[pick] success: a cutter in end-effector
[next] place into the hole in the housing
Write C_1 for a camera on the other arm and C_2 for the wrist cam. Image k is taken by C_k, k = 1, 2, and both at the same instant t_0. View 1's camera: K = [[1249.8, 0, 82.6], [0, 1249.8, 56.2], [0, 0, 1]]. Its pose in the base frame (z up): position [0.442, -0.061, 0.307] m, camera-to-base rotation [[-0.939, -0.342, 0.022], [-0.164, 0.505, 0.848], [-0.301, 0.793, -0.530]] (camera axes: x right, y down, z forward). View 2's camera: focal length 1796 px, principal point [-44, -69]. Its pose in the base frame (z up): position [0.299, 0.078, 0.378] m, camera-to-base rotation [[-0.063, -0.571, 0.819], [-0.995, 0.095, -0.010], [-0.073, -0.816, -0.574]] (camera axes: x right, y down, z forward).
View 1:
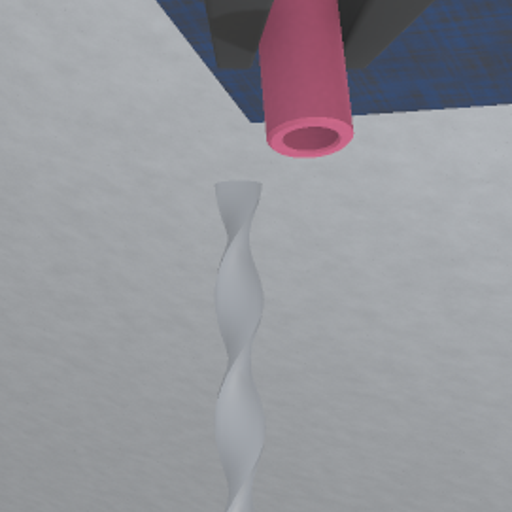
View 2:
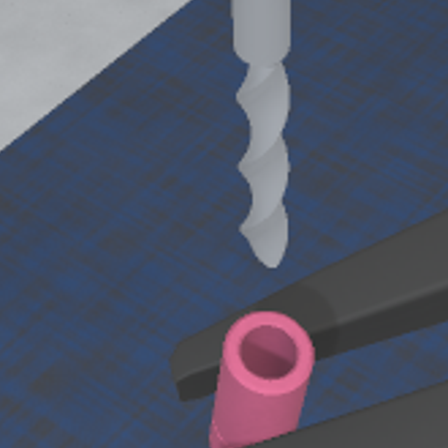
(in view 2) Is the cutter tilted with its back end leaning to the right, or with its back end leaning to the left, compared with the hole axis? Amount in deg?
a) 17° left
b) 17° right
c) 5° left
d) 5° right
c

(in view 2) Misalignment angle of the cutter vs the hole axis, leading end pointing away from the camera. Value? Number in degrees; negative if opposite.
0

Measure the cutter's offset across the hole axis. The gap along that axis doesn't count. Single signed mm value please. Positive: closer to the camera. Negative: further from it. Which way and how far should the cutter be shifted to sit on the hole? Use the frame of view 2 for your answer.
8

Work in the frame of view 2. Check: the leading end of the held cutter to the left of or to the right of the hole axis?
Left

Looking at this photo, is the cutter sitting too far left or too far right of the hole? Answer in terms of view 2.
It's sitting too far left.
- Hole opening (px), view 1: [310, 140]
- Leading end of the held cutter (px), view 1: [238, 184]
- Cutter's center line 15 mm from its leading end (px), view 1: [239, 333]
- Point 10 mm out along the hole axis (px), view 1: [319, 230]
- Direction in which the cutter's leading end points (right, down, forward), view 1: [0.05, -0.90, 0.44]
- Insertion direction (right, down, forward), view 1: [0.00, -0.86, 0.51]
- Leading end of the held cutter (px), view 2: [264, 249]
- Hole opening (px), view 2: [269, 350]
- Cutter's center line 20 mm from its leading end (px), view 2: [262, 142]
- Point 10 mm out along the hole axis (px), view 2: [278, 306]
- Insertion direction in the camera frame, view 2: [0.05, 0.60, 0.80]
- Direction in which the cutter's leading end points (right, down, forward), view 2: [0.14, 0.62, 0.77]
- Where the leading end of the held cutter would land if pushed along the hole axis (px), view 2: [259, 275]
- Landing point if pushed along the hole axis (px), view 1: [234, 132]

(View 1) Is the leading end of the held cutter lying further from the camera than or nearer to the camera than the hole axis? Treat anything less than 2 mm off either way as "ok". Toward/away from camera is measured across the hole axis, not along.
Nearer

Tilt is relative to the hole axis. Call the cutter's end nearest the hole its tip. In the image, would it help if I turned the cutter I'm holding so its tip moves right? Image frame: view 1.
No

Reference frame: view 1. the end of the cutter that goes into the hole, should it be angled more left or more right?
left
